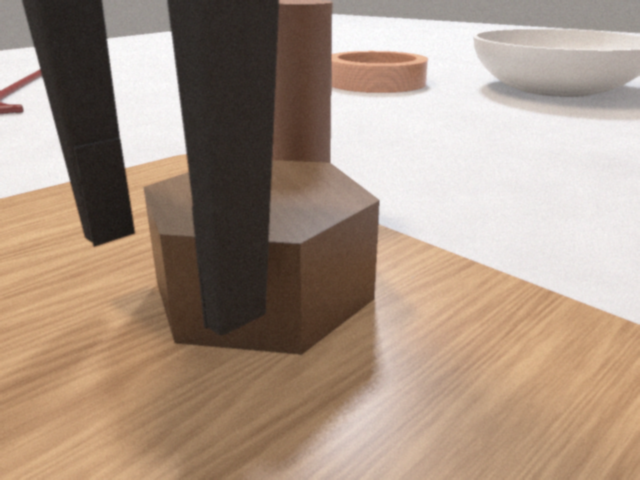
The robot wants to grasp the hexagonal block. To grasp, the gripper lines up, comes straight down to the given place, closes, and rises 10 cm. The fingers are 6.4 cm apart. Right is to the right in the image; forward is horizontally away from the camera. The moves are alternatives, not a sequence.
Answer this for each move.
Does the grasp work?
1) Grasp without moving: No
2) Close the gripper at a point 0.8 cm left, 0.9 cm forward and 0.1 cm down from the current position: No
